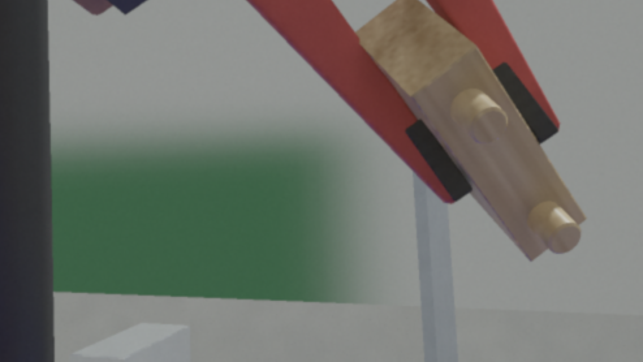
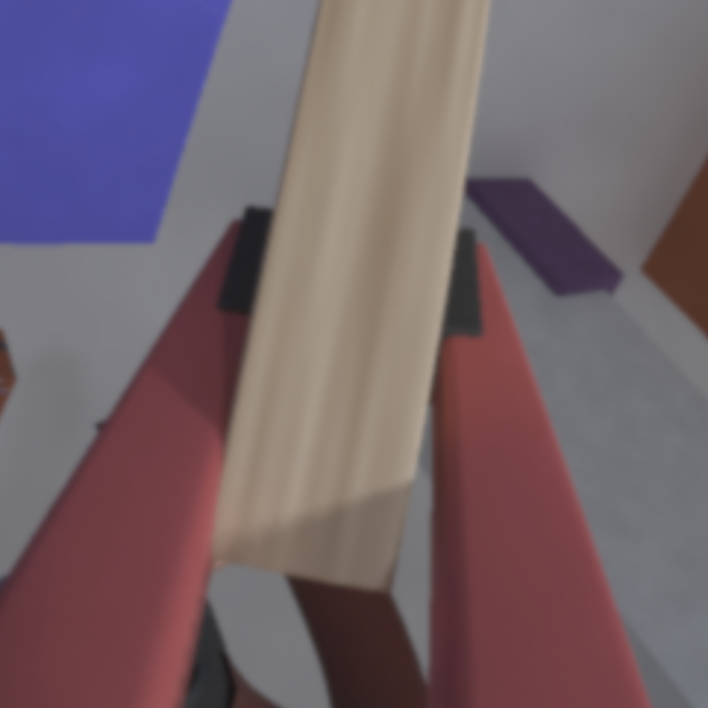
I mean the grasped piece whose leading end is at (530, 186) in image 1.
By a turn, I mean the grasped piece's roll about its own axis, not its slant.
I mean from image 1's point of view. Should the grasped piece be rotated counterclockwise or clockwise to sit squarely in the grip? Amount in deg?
4.6° clockwise
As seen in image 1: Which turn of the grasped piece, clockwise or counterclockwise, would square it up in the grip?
Clockwise
